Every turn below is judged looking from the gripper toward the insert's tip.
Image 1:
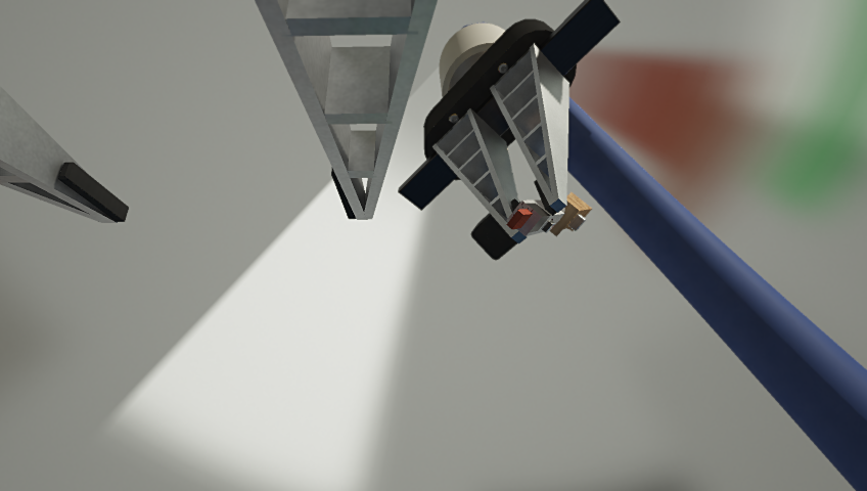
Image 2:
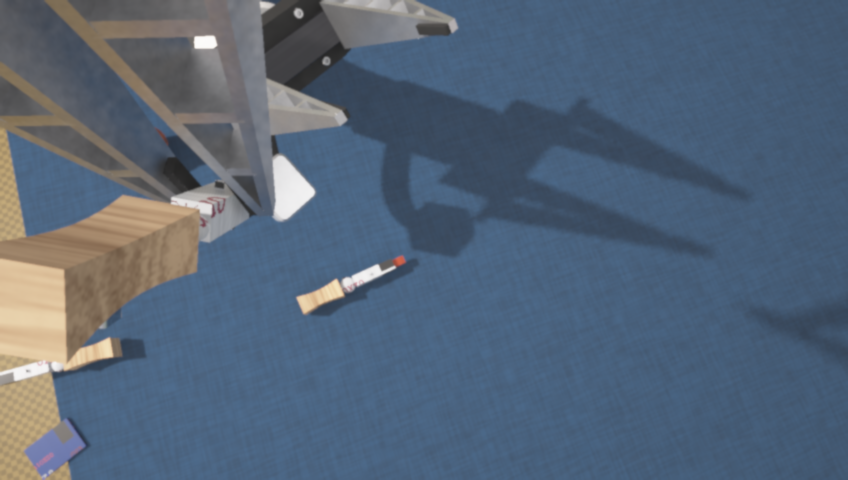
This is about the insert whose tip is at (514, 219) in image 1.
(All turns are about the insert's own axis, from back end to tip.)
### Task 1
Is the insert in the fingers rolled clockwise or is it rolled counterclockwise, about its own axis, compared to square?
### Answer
Clockwise
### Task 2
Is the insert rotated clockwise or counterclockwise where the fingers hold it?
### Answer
Clockwise
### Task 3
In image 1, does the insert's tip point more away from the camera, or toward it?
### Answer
Toward
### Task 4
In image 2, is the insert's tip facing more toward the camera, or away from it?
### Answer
Away
